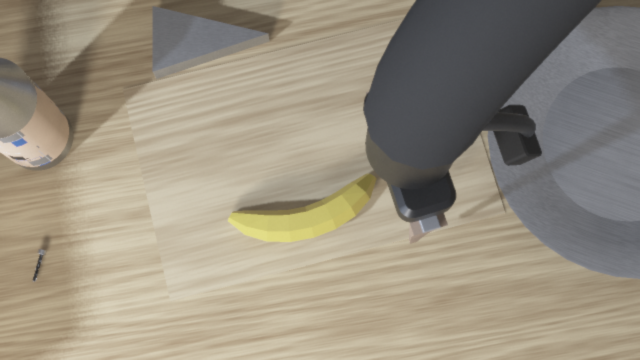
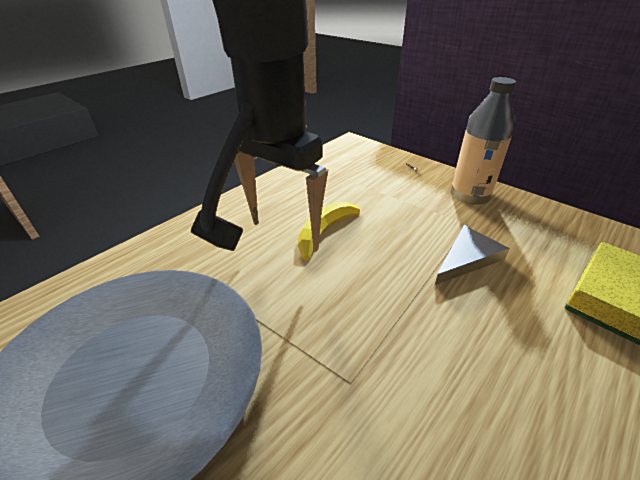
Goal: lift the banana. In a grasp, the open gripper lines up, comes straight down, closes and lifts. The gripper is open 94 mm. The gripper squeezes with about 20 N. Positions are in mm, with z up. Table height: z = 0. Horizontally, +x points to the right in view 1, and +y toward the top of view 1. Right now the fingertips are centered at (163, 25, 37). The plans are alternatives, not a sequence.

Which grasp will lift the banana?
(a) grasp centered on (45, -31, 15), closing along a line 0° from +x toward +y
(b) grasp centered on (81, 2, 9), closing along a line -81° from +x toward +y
(b)
